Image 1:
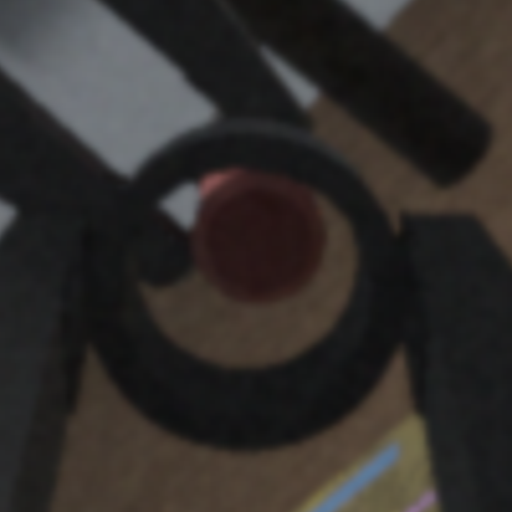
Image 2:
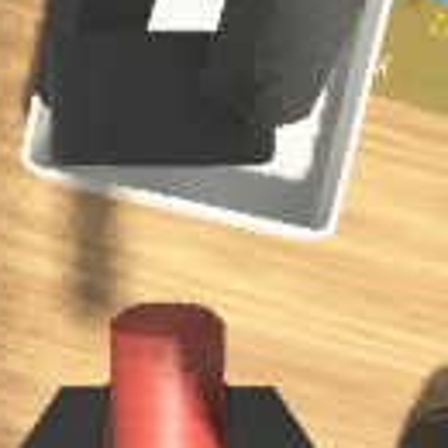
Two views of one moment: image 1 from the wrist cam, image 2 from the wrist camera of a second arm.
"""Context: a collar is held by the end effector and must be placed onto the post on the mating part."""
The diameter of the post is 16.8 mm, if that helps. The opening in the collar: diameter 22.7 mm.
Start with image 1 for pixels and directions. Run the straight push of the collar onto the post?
Not yet. Move the collar 2 mm down in the image. Then slide it straight on.
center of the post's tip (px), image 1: (258, 241)
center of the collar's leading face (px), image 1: (246, 260)
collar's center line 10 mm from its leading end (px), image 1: (245, 282)
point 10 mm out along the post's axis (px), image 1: (259, 258)
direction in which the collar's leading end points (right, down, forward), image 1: [0.00, -0.11, 0.99]
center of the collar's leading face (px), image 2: (162, 162)
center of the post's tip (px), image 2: (167, 310)
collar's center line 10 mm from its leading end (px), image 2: (162, 84)
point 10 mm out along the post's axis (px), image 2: (167, 241)
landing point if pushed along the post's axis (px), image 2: (163, 314)
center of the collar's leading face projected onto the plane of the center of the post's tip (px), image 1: (246, 224)
